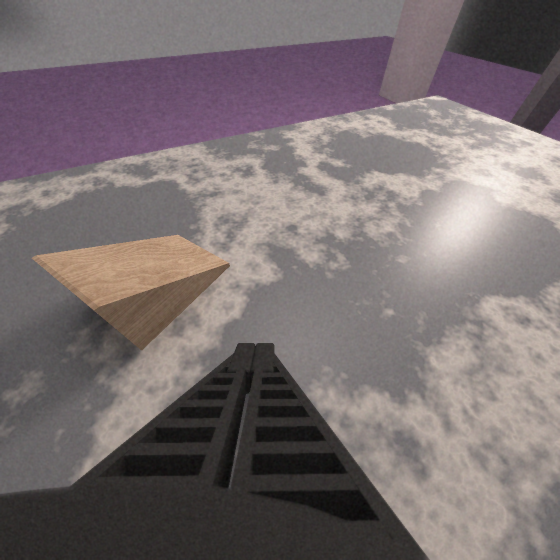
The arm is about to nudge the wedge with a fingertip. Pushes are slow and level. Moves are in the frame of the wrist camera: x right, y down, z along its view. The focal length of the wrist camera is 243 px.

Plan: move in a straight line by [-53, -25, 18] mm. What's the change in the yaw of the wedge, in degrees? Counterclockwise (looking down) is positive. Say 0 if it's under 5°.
0
